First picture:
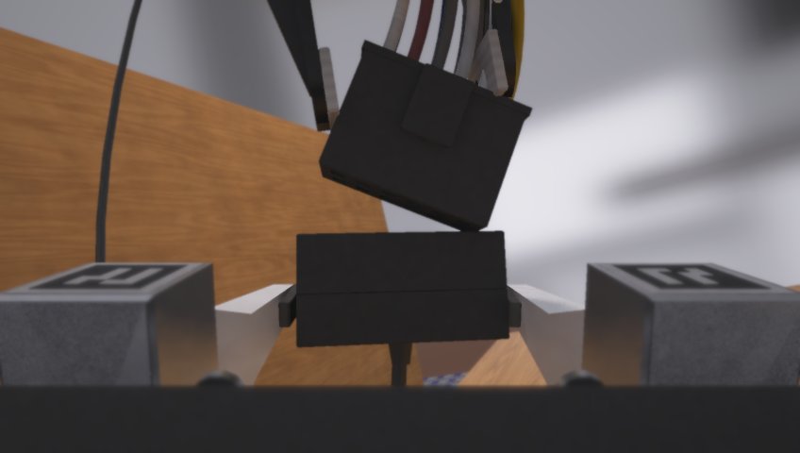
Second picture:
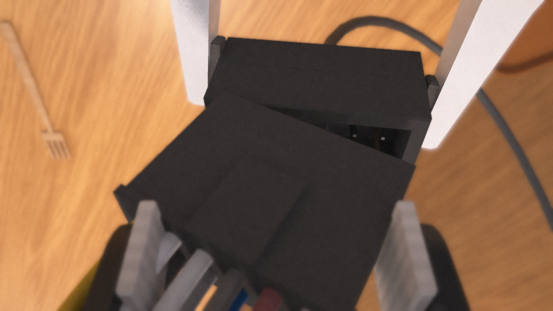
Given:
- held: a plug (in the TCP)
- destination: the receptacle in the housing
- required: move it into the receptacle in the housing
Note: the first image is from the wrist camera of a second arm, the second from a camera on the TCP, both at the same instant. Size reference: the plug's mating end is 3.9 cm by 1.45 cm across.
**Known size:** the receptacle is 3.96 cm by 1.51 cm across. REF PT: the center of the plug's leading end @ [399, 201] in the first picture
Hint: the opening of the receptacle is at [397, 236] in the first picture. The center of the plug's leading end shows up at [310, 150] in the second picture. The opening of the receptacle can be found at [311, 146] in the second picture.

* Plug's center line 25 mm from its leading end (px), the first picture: [436, 104]
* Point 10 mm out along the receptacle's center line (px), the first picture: [396, 195]
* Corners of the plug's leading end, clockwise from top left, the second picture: [224, 89], [417, 164], [398, 213], [230, 140]
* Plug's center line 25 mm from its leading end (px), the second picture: [239, 250]
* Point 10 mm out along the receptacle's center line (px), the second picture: [307, 181]
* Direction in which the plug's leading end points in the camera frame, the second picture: [0.50, -0.65, 0.57]
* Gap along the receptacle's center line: 7 mm
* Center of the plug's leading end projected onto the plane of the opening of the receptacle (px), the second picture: [313, 124]
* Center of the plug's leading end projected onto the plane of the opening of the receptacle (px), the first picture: [400, 233]

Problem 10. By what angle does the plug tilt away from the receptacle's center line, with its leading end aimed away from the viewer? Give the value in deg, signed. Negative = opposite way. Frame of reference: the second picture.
-1

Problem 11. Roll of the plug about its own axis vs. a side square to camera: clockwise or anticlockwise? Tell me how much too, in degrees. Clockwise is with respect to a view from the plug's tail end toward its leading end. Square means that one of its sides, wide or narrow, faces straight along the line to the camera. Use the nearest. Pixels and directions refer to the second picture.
Anticlockwise, 20 degrees

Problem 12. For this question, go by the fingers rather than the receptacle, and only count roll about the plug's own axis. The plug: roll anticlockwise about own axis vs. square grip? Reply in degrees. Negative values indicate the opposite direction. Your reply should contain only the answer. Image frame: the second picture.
0

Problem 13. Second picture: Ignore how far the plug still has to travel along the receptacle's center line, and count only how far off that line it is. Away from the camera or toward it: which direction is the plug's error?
Toward the camera.

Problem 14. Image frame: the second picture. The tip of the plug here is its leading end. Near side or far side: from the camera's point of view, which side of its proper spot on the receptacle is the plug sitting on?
Near side

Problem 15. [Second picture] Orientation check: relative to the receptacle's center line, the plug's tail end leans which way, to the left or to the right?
Left

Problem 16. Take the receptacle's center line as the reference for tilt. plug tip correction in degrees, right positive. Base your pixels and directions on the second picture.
-22
